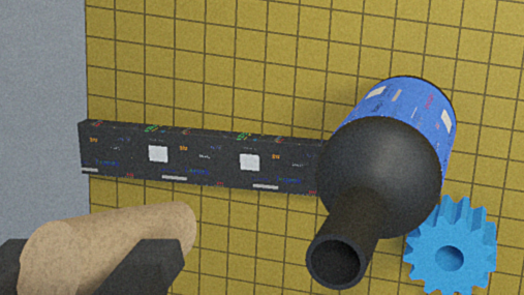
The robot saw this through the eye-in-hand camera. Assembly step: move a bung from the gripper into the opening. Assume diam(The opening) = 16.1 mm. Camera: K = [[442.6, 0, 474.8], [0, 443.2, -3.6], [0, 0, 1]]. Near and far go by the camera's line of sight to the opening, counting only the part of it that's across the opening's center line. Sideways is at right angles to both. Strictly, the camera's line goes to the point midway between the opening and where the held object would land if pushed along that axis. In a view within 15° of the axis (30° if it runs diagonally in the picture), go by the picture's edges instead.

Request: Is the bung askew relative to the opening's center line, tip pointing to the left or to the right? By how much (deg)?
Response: 22 degrees right
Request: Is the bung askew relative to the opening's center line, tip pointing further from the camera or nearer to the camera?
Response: further
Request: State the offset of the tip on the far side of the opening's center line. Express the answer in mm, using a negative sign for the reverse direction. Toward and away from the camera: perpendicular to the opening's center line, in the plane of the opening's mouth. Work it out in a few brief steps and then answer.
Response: Tip at [174, 230], opening at [335, 262]
Gap along the axis ≈ 33.5 mm
Pushed straight in, it lands at [255, 157]
Its miss has a component of 39.1 px nearer to the camera
Scale that way ≈ 2.81 px/mm
Offset = 39.1 / 2.81 = 13.9 mm
=> -13.9
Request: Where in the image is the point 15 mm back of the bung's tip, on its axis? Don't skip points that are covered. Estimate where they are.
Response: [106, 251]
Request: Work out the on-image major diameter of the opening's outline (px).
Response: 51
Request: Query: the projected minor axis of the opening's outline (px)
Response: 44
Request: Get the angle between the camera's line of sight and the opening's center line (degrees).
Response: 44
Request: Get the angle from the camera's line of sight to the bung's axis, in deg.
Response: 49
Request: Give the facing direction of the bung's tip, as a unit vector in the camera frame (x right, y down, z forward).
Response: [0.27, 0.21, 0.94]
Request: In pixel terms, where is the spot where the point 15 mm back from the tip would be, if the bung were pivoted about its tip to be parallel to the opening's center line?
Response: [118, 281]
